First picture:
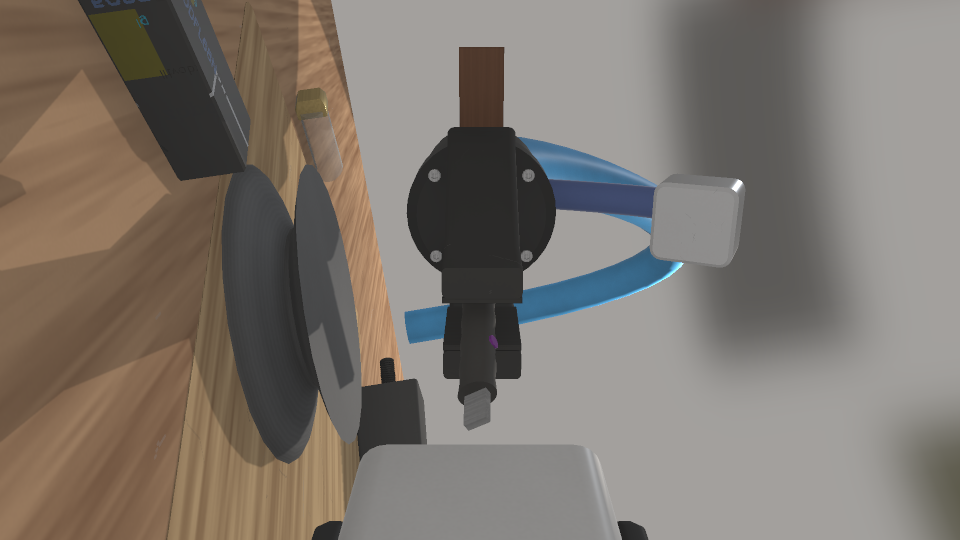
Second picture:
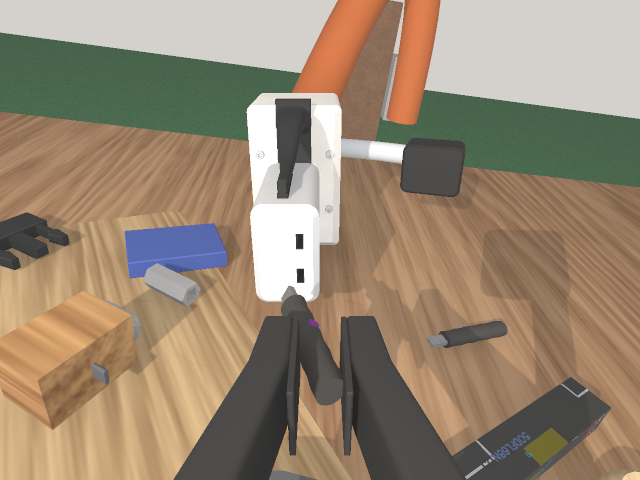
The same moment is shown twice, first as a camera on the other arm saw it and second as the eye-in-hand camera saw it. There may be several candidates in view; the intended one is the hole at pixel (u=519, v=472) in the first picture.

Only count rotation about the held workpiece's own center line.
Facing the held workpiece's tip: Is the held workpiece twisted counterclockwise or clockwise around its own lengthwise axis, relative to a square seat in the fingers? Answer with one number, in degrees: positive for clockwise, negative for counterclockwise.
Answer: -31.2
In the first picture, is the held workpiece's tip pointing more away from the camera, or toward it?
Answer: Toward
